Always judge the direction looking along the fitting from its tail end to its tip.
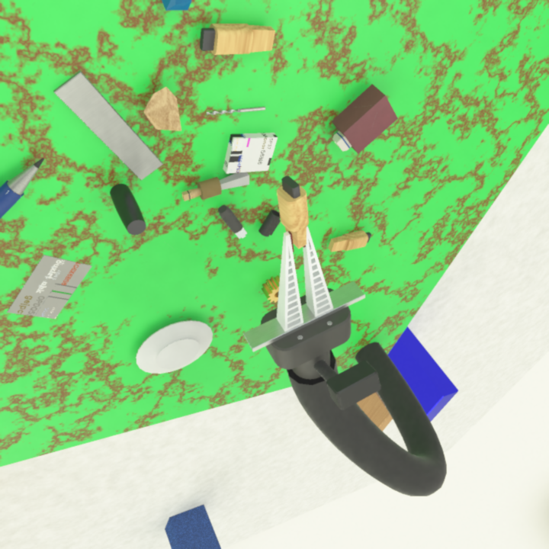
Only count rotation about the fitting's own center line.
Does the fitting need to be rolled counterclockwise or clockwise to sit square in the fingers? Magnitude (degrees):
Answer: Counterclockwise, 8°
